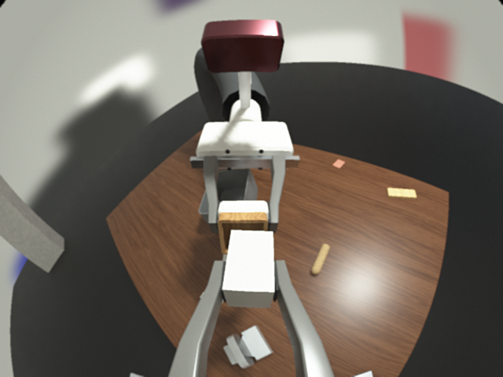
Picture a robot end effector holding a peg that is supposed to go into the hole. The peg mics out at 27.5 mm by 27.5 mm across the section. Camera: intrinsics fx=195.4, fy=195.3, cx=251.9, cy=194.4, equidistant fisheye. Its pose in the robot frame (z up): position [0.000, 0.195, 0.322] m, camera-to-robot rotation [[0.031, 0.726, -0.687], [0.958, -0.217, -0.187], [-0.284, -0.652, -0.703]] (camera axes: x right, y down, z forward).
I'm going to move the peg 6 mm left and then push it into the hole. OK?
No. Swing the peg's tail end 3° right and 8° to the near side, pivoting on its tip. Then make that move, and push it straight in.
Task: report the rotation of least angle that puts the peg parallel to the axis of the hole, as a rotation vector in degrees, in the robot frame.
[-1, -7, 6]
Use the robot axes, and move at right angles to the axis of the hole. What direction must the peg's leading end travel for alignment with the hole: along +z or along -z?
+z
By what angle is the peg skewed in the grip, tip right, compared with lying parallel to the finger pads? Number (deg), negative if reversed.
+4
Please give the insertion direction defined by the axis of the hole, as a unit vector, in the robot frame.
[-0.96, -0.07, -0.28]
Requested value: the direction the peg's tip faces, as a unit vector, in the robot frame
[-0.99, 0.03, -0.17]
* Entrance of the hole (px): [243, 238]
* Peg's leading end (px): [252, 243]
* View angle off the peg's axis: 52°
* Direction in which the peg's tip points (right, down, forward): [0.04, -0.61, 0.79]
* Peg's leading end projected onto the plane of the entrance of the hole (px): [251, 239]
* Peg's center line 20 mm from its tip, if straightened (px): [252, 264]
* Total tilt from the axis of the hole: 9°
